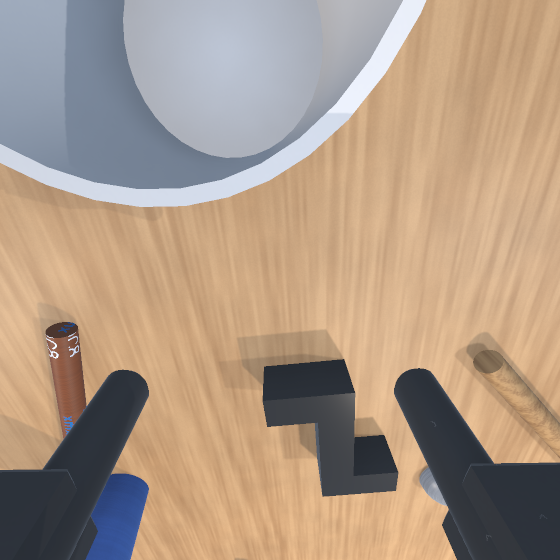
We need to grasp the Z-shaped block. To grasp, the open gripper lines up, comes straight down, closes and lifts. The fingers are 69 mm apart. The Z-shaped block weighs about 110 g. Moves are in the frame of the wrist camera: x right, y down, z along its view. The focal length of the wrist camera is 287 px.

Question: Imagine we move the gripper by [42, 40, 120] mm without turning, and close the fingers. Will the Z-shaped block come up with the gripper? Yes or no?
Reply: No

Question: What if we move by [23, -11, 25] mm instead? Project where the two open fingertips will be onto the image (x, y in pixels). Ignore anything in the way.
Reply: [243, 330] and [428, 329]

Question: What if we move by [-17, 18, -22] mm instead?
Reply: [17, 510] and [353, 504]

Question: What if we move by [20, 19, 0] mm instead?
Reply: [219, 451] and [461, 448]

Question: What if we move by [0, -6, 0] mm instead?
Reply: [149, 364] and [393, 362]
